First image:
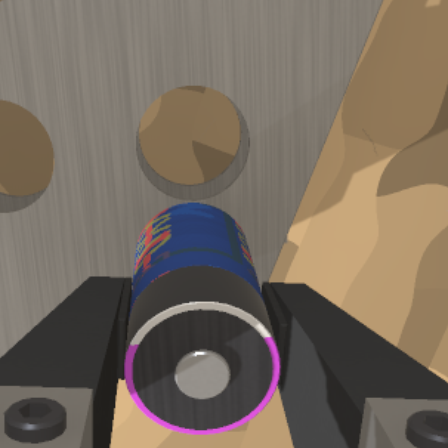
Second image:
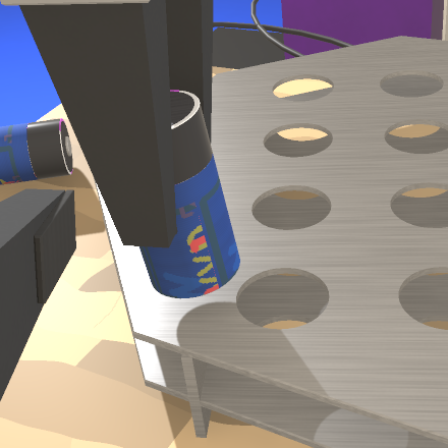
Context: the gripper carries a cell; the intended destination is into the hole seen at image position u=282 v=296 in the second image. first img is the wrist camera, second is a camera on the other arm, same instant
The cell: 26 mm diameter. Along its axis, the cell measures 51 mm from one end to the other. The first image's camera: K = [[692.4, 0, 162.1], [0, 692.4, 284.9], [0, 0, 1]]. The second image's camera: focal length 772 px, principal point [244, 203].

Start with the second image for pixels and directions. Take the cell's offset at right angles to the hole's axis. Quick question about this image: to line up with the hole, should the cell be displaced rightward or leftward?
It should be displaced rightward.
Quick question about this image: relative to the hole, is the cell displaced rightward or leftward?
It's displaced leftward.
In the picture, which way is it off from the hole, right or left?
left
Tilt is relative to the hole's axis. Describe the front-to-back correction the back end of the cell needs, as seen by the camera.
Leaning toward the camera
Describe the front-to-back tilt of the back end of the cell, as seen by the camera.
Leaning away from the camera
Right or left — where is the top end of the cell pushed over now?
It is pushed over to the left.
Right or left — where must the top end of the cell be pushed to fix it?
It must be pushed to the right.
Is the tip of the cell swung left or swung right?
It's swung right.
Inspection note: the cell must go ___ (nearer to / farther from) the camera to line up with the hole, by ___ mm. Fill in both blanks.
Nearer to, 6 mm
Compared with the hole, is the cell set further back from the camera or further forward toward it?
Further back
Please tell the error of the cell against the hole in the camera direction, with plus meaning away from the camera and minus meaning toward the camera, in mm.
+6 mm
